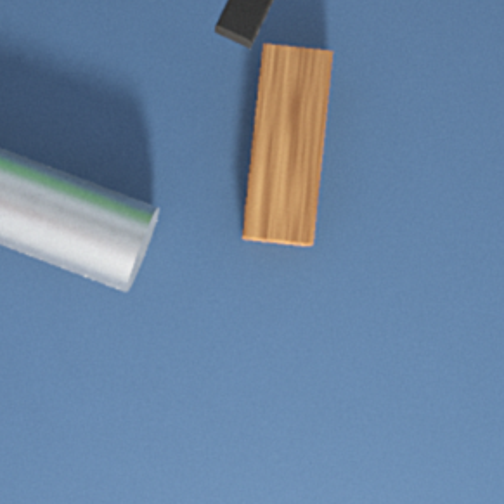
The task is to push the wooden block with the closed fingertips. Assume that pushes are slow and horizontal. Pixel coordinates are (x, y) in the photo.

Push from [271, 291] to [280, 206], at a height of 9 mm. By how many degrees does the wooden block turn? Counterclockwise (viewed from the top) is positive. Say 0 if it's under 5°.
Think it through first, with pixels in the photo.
In the photo, it goes mostly up.
The center of mass is at [286, 146].
The push's line passes through the center of mass.
Pushing up, through the center of mass, slides it with almost no turn.
Answer: 0
